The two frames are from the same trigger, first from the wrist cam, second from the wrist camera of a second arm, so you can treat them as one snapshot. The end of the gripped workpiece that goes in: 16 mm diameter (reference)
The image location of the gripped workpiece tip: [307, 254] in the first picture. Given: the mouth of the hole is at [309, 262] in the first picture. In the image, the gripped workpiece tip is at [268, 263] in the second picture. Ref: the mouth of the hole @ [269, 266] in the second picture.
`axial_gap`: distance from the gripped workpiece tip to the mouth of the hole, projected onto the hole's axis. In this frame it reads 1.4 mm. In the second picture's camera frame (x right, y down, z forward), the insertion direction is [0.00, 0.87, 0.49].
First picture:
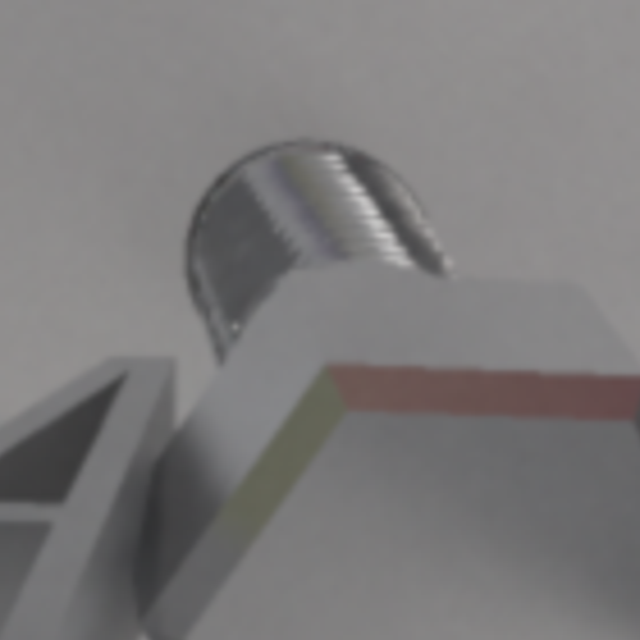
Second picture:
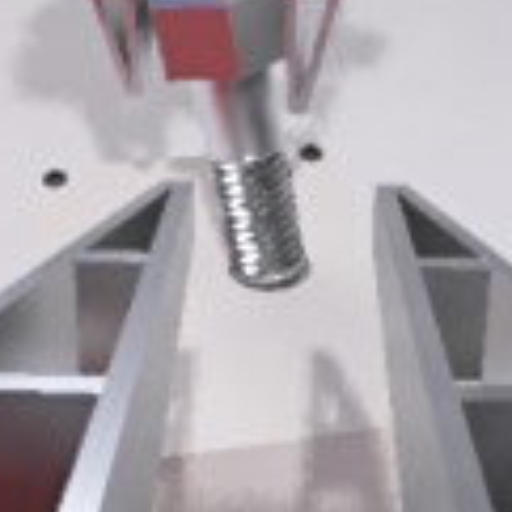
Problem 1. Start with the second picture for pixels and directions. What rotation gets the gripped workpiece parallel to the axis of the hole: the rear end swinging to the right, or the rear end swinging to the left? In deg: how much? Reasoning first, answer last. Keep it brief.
Tip at [268, 263]
50 mm back along its center line: [223, 34]
If it were straight, that would be at [267, 35]
The difference has a component of 44.3 px to the left
At about 5.46 px/mm, that's 44.3 / 5.46 = 8.1 mm
Its rear end leans asin(8.1 / 50) = 9° that way, so its tip points to the right
So: 9 deg right
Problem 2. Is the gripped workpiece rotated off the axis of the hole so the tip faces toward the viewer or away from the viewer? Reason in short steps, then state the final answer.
If it were straight, the gripped workpiece would be seen about 56° from end-on
It's seen about 59° from end-on
Its rear end leans 59 - 56 = 3° away from the viewer, so its tip points toward the viewer
So: Toward
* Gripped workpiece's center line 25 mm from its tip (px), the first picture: [357, 376]
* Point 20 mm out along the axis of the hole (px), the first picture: [291, 355]
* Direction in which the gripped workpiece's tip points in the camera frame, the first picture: [-0.16, -0.29, 0.94]
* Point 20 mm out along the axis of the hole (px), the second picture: [269, 181]
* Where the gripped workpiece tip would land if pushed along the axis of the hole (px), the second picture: [268, 269]
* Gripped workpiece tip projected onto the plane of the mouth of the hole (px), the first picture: [309, 249]
